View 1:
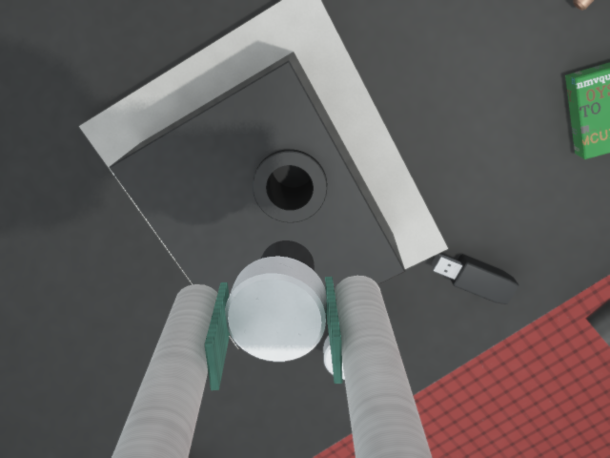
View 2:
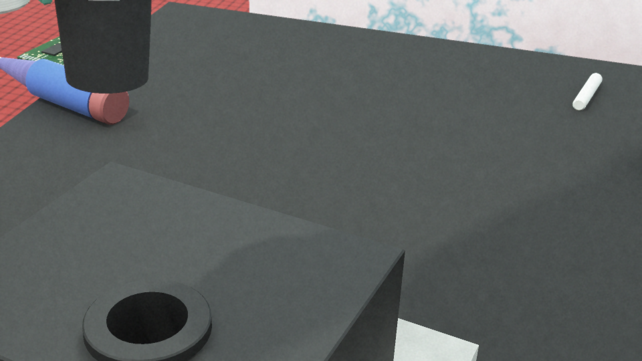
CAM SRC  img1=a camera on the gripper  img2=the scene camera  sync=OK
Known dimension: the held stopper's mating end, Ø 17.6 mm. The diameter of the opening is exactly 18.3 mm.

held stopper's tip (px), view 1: (287,265)
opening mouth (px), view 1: (289,188)
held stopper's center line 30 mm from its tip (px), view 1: (274,320)
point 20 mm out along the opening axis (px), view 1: (286,205)
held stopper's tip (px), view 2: (107,77)
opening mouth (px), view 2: (147,316)
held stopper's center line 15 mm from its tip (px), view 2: (103,3)
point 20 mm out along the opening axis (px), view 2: (141,245)
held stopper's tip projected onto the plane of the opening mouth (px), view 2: (130,309)
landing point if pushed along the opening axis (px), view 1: (295,199)
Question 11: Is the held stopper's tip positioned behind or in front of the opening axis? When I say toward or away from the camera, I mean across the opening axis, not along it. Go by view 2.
behind
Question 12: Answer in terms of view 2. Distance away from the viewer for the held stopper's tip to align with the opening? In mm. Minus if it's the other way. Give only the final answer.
-3.6
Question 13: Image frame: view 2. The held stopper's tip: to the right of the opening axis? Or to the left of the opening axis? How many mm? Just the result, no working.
left, 3.6 mm
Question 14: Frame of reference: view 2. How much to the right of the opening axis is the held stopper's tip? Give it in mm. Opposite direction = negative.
-3.6
